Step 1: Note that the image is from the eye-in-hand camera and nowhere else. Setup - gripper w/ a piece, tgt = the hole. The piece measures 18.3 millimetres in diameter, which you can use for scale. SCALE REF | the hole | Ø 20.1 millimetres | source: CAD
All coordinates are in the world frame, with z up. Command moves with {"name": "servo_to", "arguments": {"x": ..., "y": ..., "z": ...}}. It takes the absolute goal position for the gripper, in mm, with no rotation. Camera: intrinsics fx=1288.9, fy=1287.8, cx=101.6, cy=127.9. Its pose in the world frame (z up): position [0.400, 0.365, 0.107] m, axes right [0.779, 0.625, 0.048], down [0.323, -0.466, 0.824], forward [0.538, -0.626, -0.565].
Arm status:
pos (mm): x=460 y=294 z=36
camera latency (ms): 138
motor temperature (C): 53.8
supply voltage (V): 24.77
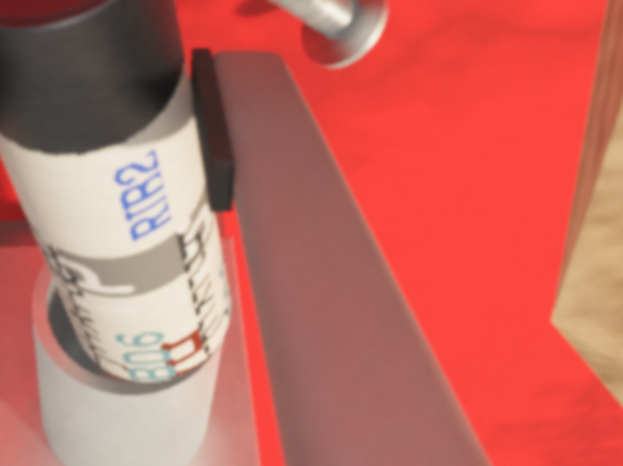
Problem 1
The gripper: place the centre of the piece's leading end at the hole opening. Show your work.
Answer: Now at x=460 y=294 z=36
Move by x=1 y=-5 z=-3
x: 460 + 1 = 461
y: 294 - 5 = 289
z: 36 - 3 = 33
Answer: {"name": "servo_to", "arguments": {"x": 461, "y": 289, "z": 33}}
